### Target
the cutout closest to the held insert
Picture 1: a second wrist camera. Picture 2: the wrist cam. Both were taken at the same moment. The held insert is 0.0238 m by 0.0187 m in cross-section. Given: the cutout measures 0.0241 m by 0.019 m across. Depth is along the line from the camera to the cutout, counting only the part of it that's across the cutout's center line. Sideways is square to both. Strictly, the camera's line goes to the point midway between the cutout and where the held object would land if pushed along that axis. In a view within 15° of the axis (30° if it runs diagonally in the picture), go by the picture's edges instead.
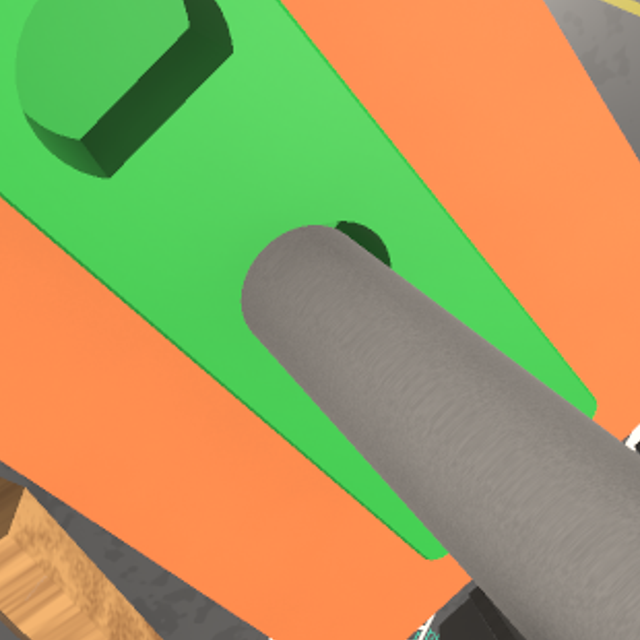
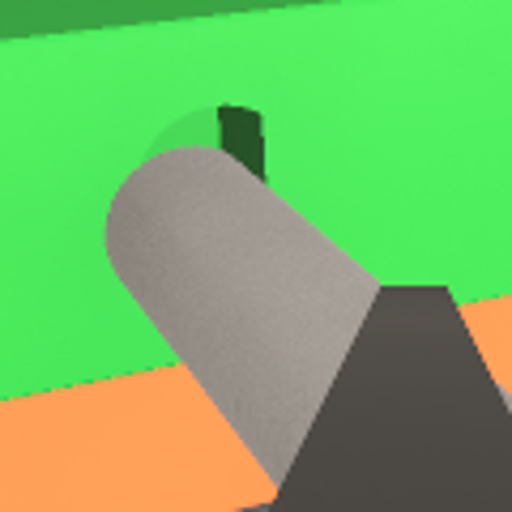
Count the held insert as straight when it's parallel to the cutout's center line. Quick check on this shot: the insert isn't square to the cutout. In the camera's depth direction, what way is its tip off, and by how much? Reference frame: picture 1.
Toward the camera, 2.3°
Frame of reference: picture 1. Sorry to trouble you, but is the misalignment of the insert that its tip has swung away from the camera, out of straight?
No
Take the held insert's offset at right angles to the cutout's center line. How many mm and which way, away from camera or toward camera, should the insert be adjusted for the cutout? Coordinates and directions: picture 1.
6 mm away from the camera.
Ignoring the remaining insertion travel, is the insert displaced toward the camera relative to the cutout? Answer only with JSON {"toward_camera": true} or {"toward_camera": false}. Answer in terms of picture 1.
{"toward_camera": true}
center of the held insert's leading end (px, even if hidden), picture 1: (300, 285)
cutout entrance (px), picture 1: (331, 284)
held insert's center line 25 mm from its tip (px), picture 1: (372, 352)
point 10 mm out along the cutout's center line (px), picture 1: (356, 307)
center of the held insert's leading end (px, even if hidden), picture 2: (186, 225)
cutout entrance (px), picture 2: (219, 187)
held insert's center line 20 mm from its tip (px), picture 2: (234, 276)
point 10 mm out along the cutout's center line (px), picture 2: (240, 212)
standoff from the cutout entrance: 0.002 m
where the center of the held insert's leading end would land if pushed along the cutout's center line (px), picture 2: (183, 221)
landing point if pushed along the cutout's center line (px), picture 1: (296, 282)
